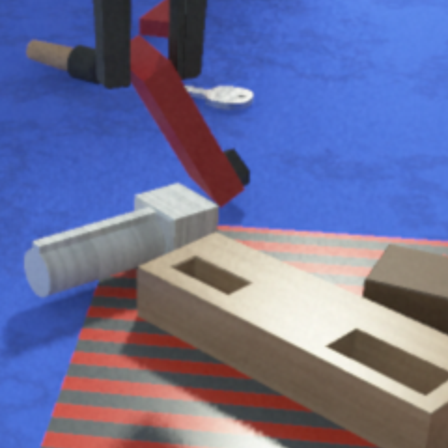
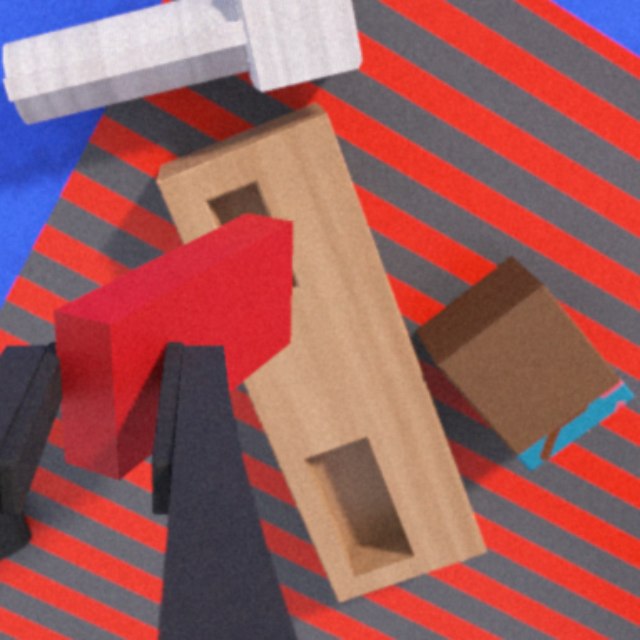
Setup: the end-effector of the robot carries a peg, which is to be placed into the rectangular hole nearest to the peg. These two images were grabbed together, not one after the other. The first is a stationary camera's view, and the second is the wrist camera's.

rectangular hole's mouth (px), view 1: [211, 274]
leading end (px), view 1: [216, 182]
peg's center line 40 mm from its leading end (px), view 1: [153, 78]
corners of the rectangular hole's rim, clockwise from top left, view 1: [172, 266], [195, 256], [251, 282], [228, 294]
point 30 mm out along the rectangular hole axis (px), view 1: [215, 181]
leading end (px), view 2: [268, 279]
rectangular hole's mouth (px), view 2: [252, 245]
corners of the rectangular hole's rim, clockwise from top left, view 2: [206, 202], [255, 182], [297, 287], [249, 305]
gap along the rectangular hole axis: 28.3 mm
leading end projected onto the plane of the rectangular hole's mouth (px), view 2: [259, 233]
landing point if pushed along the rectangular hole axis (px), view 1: [211, 270]

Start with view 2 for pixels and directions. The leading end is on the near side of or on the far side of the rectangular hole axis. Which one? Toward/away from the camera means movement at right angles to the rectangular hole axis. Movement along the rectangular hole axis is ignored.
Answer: near side

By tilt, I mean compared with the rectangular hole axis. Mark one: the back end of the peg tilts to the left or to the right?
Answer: left

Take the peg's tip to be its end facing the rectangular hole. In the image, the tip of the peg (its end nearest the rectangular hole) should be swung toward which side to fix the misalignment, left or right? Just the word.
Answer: left

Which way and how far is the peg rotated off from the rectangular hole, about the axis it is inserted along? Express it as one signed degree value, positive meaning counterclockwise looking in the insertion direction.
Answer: -22°

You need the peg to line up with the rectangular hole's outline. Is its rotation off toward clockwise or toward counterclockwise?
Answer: It's off toward clockwise.
